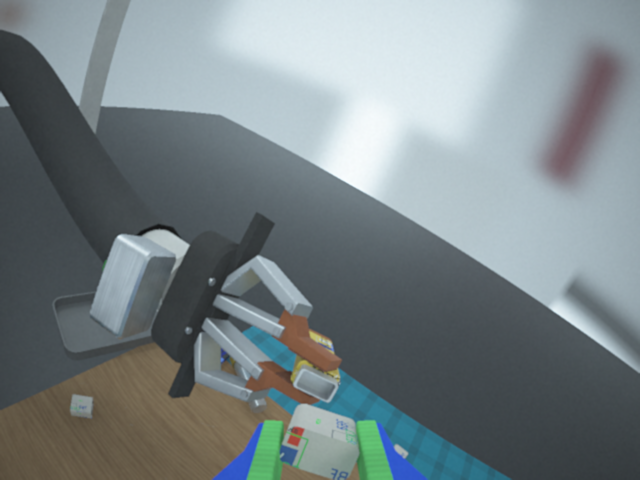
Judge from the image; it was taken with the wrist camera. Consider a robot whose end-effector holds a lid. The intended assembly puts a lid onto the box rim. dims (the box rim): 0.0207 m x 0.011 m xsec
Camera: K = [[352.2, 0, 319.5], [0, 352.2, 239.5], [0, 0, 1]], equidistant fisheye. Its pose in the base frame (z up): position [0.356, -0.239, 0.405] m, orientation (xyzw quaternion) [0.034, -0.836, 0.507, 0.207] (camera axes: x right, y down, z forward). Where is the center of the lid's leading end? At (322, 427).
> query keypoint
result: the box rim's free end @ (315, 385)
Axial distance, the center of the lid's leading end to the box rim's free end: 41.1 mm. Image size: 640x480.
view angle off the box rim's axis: 19°
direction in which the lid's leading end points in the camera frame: [0.05, 0.16, 0.99]
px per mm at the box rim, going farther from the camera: 1.8
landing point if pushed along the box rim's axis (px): (320, 393)
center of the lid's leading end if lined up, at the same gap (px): (316, 418)
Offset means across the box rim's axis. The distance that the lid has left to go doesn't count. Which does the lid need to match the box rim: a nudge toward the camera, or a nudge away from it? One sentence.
It needs a nudge toward the camera.
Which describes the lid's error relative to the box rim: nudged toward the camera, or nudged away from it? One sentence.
It's nudged away from the camera.
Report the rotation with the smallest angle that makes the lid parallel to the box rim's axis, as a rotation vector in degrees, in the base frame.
[-3, -1, 4]
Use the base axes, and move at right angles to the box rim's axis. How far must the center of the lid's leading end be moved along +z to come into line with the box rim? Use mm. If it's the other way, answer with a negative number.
+2.5
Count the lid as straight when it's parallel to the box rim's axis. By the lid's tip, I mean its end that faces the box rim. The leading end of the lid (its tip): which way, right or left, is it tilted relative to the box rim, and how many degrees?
Right, 3°
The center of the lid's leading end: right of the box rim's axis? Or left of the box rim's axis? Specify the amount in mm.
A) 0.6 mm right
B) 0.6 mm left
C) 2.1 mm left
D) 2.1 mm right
D
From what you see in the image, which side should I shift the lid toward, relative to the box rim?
The left
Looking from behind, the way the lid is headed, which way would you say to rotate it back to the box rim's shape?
Clockwise.
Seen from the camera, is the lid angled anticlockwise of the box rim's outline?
Yes
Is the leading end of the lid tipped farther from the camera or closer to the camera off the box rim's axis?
farther
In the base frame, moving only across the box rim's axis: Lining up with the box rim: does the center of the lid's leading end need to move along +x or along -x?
+x
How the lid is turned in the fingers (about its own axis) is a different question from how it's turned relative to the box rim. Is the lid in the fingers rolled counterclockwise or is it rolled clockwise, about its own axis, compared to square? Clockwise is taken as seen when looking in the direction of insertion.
clockwise
